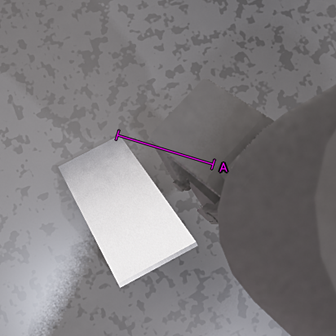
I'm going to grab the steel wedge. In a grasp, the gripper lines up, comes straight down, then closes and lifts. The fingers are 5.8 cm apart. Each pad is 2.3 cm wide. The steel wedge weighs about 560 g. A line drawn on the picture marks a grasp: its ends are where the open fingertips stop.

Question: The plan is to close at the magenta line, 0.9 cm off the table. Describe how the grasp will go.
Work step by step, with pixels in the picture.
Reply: Open fingertips: (117, 135) and (213, 164)
Way in: clear.
The fingers overlap it by 0.5 cm from their tips.
They meet a corner or a slope.
That's too steep for friction to hold.
Answer: It slips out of the fingers as they lift.
